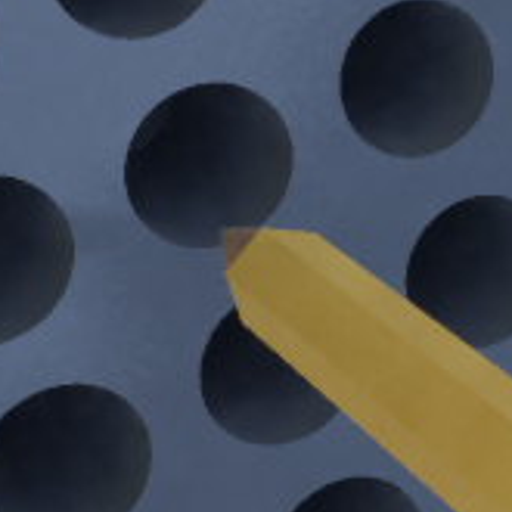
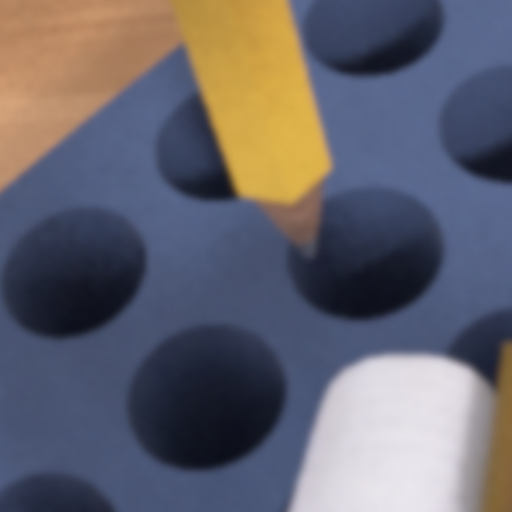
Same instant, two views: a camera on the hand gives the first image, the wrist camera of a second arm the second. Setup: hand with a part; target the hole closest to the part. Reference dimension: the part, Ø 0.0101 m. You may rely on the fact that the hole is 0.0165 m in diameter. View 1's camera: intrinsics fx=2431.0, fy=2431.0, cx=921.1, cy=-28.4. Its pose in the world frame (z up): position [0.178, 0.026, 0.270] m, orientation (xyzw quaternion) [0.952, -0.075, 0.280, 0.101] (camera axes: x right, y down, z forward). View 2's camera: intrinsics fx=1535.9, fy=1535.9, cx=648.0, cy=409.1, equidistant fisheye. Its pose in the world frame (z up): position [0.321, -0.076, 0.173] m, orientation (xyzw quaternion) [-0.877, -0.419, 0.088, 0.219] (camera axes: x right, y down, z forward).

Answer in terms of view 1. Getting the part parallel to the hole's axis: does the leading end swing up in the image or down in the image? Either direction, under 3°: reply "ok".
ok
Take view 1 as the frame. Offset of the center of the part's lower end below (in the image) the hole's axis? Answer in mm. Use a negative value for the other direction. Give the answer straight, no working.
5.6
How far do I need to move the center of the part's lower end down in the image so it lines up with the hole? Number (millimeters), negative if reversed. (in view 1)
-5.6
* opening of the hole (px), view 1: [210, 165]
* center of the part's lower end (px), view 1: [223, 232]
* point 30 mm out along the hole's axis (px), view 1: [316, 240]
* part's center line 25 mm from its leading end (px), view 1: [314, 305]
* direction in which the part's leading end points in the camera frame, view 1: [-0.55, -0.17, 0.82]
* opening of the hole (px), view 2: [365, 251]
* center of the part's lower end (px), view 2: [309, 253]
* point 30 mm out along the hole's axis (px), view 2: [322, 63]
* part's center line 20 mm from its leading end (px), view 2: [271, 133]
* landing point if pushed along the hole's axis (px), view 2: [315, 275]
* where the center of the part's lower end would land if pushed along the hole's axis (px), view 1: [210, 222]
